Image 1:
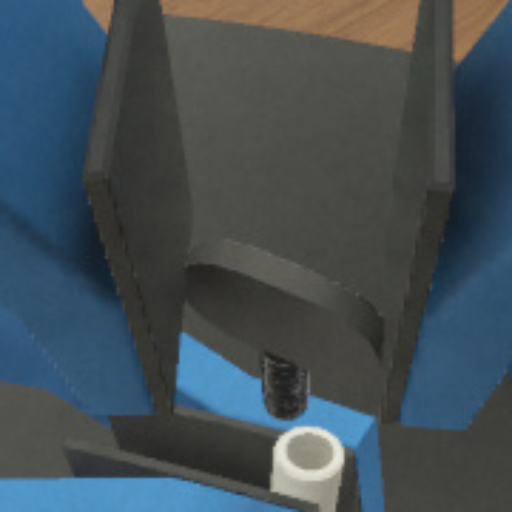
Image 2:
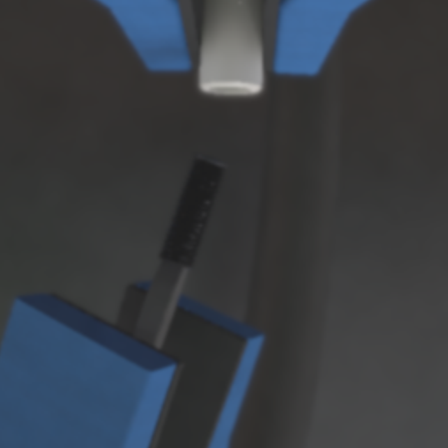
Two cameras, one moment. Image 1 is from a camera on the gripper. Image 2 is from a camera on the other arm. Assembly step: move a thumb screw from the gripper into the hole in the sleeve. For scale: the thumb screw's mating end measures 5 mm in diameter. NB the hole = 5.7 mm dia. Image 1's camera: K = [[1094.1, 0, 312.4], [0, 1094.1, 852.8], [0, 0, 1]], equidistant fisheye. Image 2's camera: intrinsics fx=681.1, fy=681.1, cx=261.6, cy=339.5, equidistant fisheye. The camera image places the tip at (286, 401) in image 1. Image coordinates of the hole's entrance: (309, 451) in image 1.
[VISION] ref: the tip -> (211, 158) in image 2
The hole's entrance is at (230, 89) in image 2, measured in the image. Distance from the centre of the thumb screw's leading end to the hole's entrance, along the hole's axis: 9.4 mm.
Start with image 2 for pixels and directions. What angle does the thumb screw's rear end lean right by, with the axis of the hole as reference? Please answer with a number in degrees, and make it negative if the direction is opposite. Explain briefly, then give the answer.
Tip at (211, 158)
20 mm back along its center line: (162, 300)
If it were straight, that would be at (207, 311)
The difference has a component of 45.2 px left
At about 7.51 px/mm, that's 45.2 / 7.51 = 6.0 mm
Its rear end leans asin(6.0 / 20) = 17° that way, so its tip points right
Answer: -17

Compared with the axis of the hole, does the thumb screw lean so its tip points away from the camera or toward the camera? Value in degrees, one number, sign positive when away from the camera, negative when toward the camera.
-5

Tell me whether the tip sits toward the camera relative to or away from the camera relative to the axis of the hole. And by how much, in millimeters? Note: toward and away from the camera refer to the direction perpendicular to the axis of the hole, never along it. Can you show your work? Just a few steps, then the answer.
Image 2: tip at (211, 158), hole at (230, 89)
Image 1: tip at (286, 401), hole at (309, 451)
Let g be the gap along the axis, d the offset away from image 2's camera, and s the offset to the right in image 2
s ≈ -2.2 mm
In image 2 it looks 8.9 mm out along the axis: 0.99 g + 0.15 d = 8.9
In image 1 it looks -3.3 mm across the axis (right is positive): 0.92 d + 0.39 s = -3.3
Solving: g = 9.4 mm, d = -2.7 mm
Answer: toward, 2.7 mm
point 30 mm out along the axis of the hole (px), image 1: (336, 261)
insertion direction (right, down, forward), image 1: [-0.09, 0.30, 0.95]
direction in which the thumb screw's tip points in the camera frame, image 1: [-0.02, -0.01, 1.00]
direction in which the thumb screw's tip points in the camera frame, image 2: [0.34, -0.90, -0.27]
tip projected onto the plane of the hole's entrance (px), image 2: (213, 86)
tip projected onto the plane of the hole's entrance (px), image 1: (280, 454)
